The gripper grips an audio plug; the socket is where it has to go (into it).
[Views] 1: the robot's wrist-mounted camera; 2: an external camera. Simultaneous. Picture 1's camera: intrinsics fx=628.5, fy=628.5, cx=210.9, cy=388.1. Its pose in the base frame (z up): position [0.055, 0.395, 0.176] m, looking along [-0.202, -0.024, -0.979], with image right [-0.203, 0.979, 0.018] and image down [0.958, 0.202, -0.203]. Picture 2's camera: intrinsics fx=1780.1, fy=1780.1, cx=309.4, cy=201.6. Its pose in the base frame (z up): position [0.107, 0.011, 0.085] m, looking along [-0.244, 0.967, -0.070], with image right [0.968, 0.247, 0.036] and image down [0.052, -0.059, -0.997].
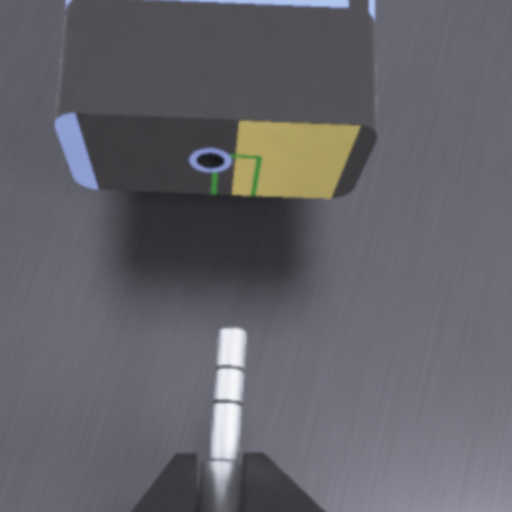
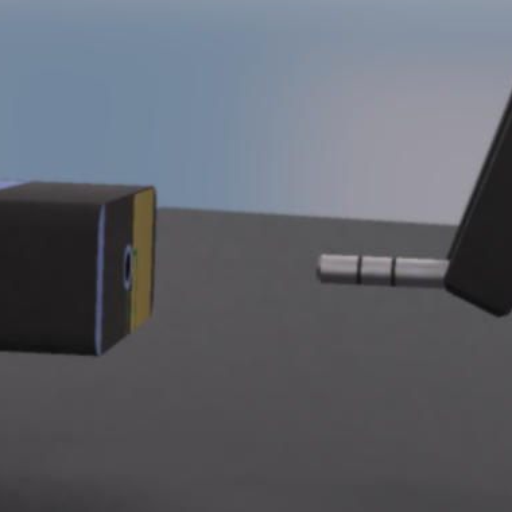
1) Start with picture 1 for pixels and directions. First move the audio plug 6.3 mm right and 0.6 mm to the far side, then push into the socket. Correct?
No. That move goes the wrong way. Tilt the audio plug's back end 3° right, pivoting on its tip. Move the audio plug 6.3 mm left and 0.6 mm to the far side. Then guide it straight in.
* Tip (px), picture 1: (232, 329)
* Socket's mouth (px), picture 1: (210, 160)
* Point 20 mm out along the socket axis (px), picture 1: (207, 239)
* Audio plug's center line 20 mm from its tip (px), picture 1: (226, 417)
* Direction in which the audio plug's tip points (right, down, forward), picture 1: [0.08, -0.98, 0.21]
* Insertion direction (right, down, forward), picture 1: [0.03, -0.98, 0.20]
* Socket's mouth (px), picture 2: (127, 266)
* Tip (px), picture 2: (317, 268)
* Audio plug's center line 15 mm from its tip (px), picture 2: (385, 271)
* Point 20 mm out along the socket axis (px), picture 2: (217, 270)
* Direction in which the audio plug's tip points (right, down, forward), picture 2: [-0.99, -0.04, 0.12]
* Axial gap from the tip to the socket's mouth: 41.5 mm
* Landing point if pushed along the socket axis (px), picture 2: (132, 260)
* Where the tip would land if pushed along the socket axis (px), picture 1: (237, 160)
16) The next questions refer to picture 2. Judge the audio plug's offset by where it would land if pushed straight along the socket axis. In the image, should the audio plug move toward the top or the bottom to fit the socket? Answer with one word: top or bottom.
bottom
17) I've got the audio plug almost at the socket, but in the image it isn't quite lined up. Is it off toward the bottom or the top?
top
